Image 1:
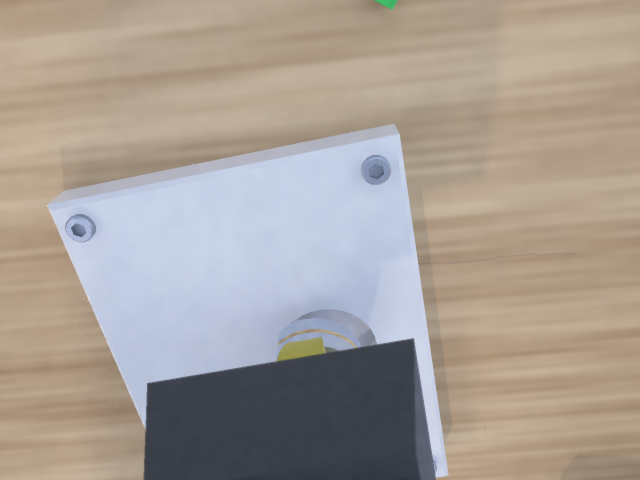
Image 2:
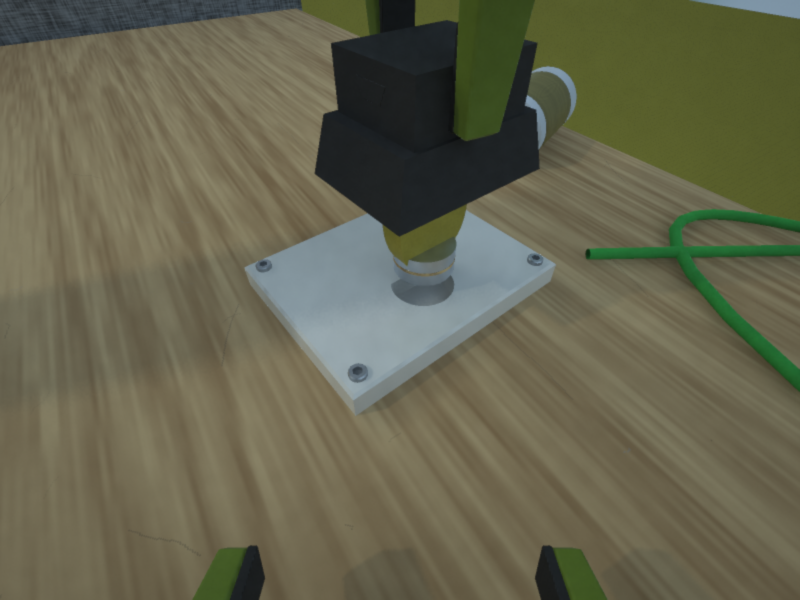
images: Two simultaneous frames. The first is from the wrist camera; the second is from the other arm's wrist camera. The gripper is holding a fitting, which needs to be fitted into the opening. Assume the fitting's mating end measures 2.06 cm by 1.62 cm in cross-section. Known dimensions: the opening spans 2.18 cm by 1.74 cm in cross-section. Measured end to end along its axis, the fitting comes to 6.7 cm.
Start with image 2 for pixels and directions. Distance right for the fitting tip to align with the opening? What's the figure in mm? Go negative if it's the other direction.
0.0
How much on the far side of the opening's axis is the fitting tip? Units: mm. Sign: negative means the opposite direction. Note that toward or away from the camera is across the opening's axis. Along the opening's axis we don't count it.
3.3
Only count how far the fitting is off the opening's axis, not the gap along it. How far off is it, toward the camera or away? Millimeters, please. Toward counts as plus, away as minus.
-3.3 mm
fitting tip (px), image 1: (315, 357)
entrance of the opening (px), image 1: (328, 351)
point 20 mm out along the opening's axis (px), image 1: (330, 413)
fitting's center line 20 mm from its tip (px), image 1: (315, 423)
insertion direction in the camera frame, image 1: [0.00, -0.43, 0.90]
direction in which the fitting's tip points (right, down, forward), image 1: [0.00, -0.43, 0.90]
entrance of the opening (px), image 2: (422, 283)
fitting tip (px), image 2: (423, 266)
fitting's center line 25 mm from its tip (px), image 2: (426, 202)
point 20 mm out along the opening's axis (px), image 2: (424, 235)
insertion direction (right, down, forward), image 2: [0.01, 0.70, 0.71]
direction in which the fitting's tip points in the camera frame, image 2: [0.00, 0.71, 0.71]
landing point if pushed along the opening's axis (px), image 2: (422, 276)
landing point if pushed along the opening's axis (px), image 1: (315, 344)
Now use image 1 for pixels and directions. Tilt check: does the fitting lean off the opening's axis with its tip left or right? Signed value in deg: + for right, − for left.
0
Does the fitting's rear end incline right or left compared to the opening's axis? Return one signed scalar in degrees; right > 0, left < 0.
0
